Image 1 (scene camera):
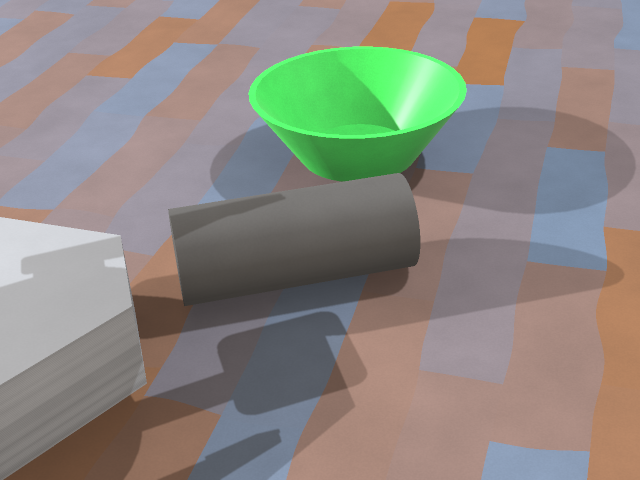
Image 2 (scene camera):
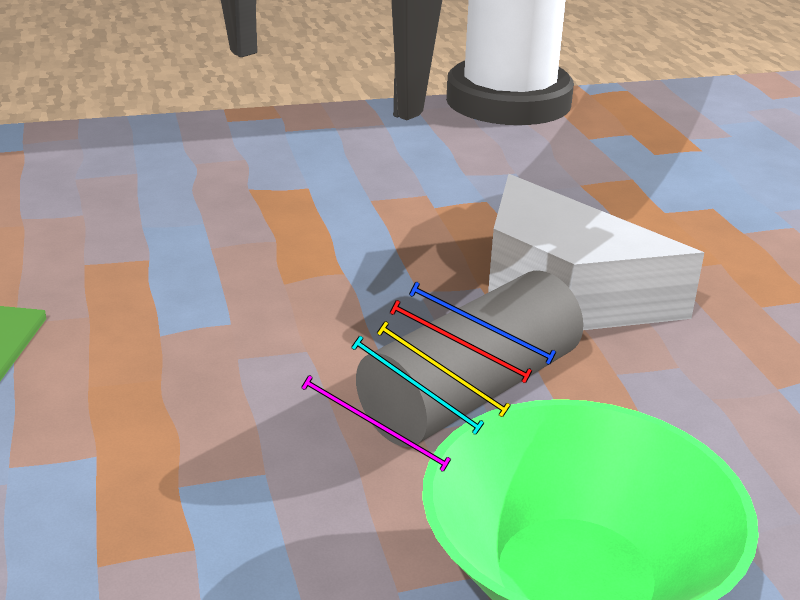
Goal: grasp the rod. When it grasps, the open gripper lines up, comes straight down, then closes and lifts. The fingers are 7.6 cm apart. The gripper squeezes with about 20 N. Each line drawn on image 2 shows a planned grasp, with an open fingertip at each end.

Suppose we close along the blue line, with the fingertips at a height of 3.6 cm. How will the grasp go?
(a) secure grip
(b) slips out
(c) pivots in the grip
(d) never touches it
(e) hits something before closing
b

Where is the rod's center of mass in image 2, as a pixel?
[473, 353]
